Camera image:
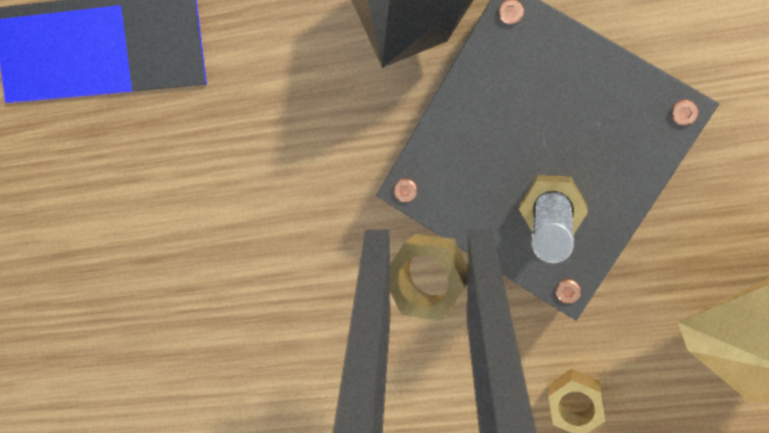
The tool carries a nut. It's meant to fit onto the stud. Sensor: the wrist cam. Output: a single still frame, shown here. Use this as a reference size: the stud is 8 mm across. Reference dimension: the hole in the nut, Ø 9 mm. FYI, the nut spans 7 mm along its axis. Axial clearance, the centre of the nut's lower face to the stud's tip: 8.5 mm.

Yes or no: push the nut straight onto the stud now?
No. Tilt the nut's rear end 6.5° right, pivoting on its leading end. Shift the nut 19.7 mm right and 8.7 mm to the near side. Then guide it straight on.
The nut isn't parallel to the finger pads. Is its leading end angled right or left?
right
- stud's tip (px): (552, 243)
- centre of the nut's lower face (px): (433, 270)
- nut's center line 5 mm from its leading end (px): (425, 278)
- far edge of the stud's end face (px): (547, 262)
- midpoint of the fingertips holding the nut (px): (428, 273)
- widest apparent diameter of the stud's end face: 42 px
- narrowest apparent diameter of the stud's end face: 39 px
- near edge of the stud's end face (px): (557, 224)
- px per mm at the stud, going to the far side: 5.2
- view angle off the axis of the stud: 16.7°
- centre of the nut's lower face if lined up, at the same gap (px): (552, 257)
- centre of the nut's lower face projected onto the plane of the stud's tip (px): (440, 256)
